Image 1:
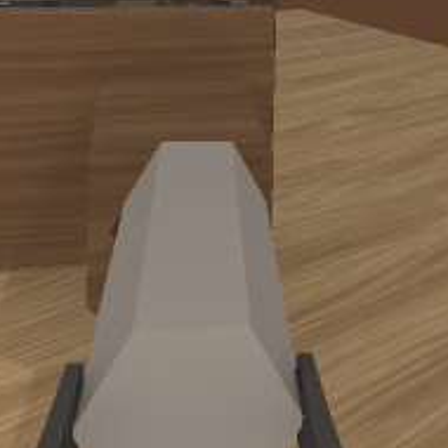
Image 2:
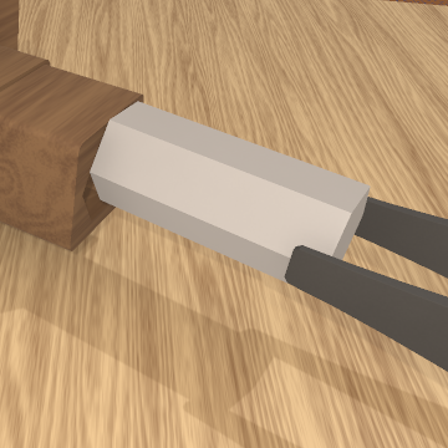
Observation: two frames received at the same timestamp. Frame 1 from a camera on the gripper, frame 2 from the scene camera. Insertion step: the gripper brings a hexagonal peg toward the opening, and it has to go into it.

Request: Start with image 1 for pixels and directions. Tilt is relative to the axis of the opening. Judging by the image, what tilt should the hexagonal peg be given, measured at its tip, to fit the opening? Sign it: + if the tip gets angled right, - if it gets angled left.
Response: -5°

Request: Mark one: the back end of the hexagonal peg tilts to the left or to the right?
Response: left

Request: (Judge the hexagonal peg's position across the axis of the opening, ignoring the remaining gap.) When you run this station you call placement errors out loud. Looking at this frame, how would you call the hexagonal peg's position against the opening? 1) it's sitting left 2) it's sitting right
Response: 2

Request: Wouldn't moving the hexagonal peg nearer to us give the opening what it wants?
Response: No
